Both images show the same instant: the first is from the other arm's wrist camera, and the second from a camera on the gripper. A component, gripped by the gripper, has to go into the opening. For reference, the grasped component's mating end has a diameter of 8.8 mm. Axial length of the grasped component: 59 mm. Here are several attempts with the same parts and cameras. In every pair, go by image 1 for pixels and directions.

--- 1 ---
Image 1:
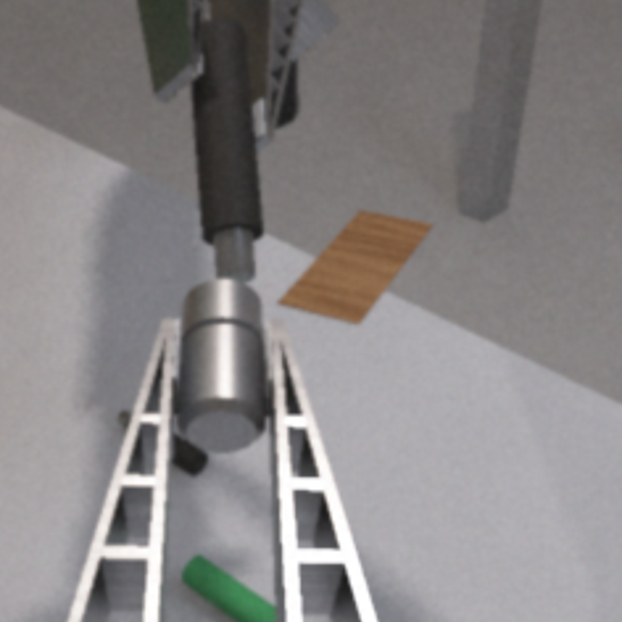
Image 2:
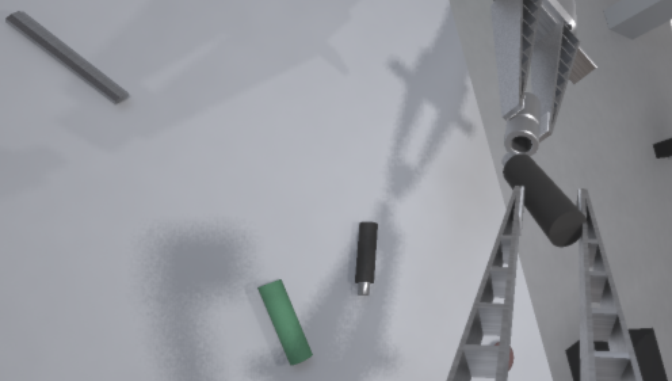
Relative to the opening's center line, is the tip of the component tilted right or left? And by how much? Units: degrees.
Right, 4°

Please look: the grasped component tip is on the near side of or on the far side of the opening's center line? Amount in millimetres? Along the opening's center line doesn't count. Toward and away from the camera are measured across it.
Far side, 2.6 mm
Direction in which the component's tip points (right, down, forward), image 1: [0.07, 0.98, -0.19]

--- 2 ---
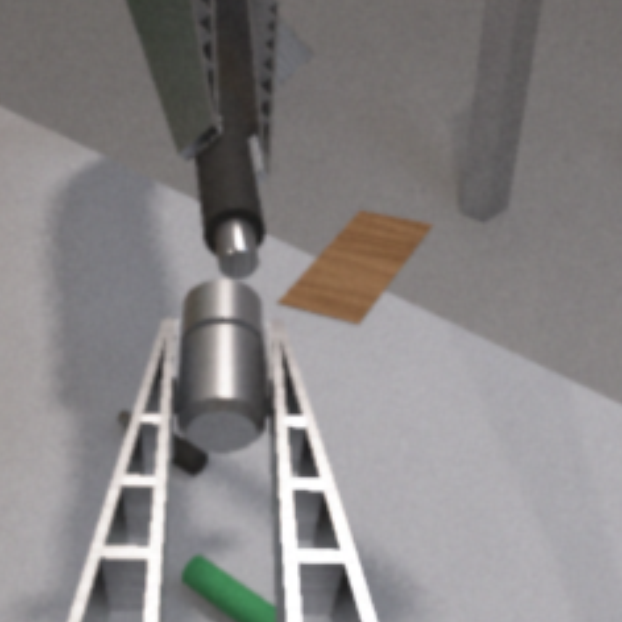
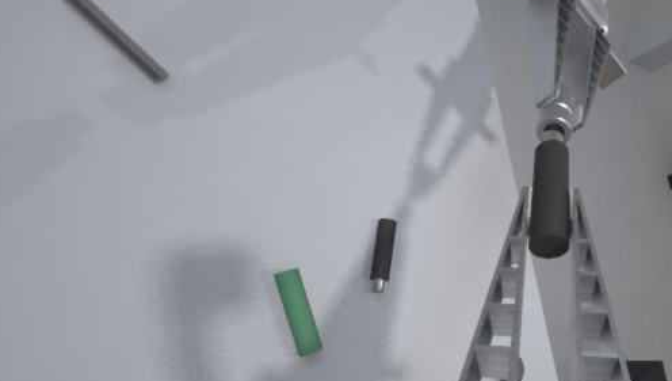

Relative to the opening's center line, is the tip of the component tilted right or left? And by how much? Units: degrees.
Right, 5°

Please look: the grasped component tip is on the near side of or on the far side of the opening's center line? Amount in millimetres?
Near side, 2.7 mm
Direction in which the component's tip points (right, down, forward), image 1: [0.07, 0.76, -0.65]

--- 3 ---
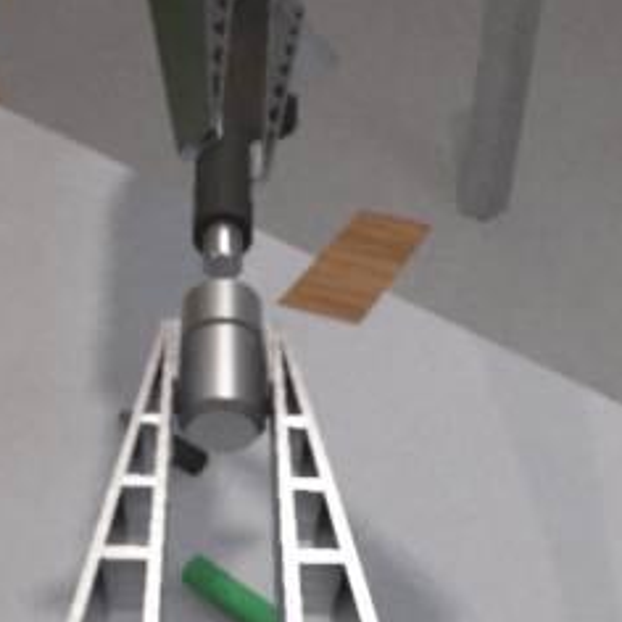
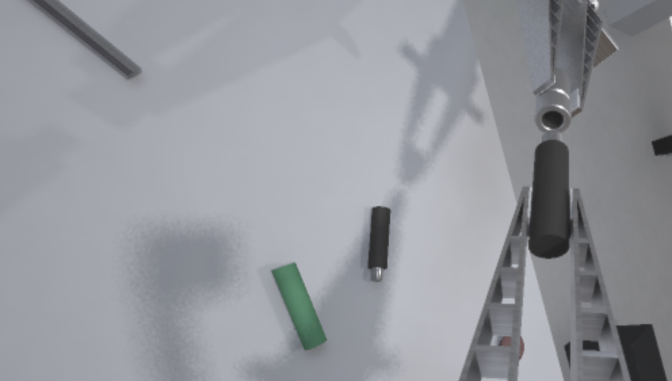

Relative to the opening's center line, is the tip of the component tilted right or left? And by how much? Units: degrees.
0°

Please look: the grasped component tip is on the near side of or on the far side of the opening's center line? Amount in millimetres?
0.0 mm
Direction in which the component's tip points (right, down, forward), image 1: [-0.02, 0.76, -0.65]

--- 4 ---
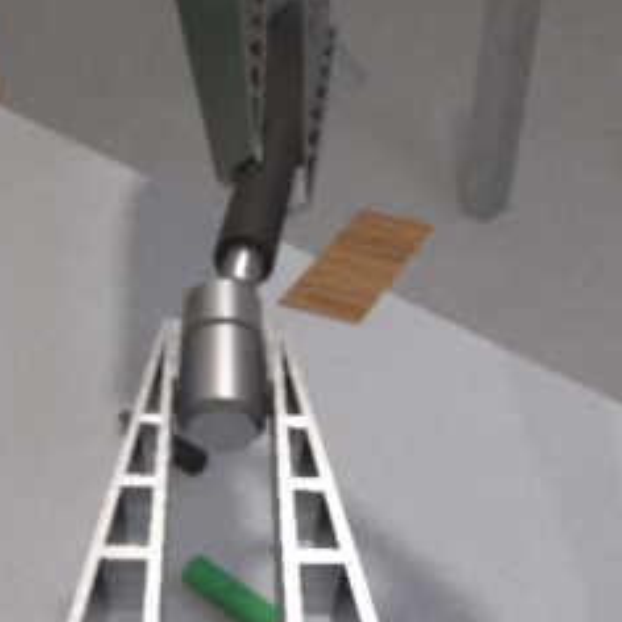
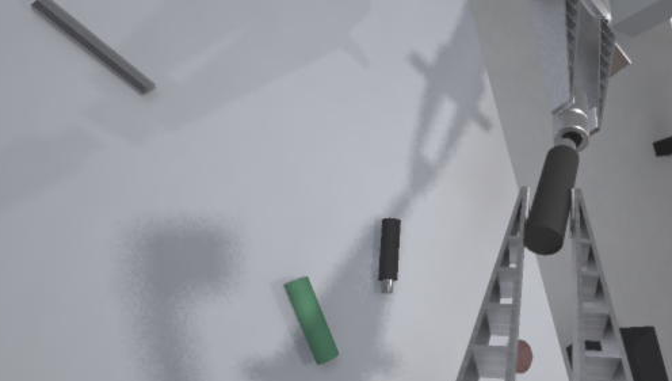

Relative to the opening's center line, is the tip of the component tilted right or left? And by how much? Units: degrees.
Left, 10°

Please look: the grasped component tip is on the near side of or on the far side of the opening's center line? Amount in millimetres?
Far side, 1.0 mm
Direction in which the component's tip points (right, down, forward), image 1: [-0.20, 0.73, -0.65]

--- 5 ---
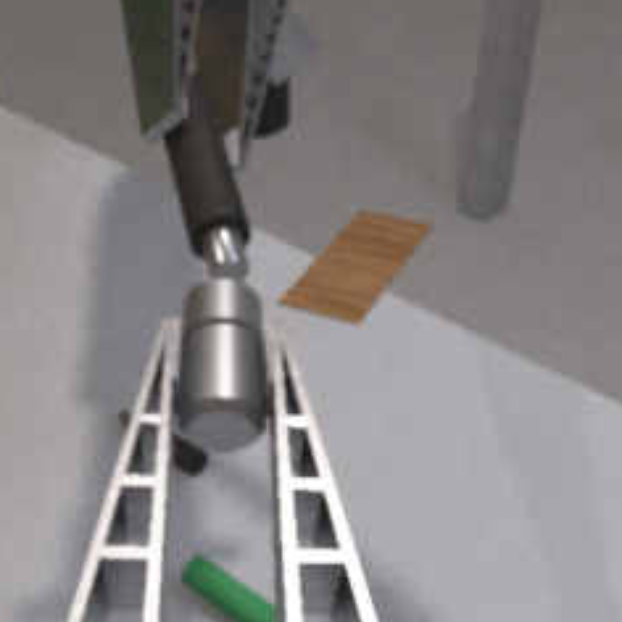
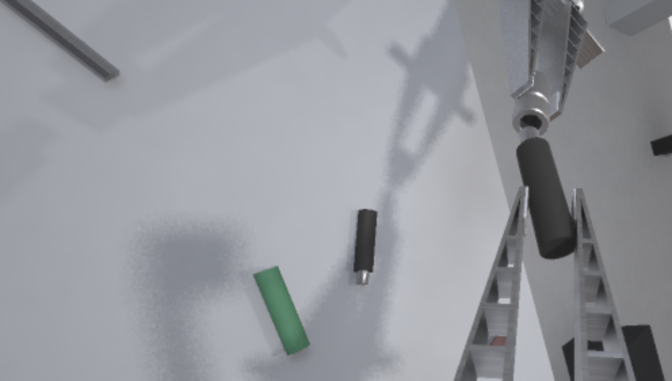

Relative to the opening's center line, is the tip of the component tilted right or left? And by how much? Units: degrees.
Right, 12°

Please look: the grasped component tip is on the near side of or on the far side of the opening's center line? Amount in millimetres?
Near side, 0.9 mm
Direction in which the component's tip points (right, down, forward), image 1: [0.19, 0.83, -0.53]
